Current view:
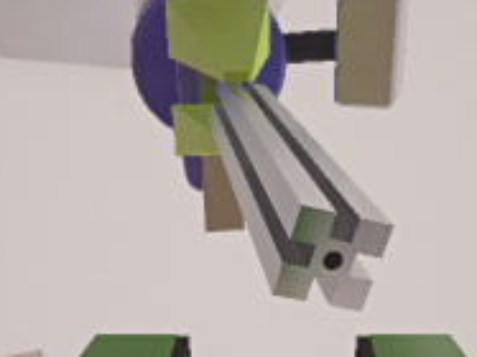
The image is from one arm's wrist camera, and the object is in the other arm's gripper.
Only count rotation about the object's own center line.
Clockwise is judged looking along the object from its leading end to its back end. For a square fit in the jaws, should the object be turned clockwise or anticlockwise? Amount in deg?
17 degrees anticlockwise
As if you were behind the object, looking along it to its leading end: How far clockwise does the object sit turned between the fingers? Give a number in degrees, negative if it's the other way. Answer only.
-17
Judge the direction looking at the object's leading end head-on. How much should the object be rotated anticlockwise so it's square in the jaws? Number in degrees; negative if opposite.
17
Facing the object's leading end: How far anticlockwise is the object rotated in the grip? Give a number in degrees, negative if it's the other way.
-17
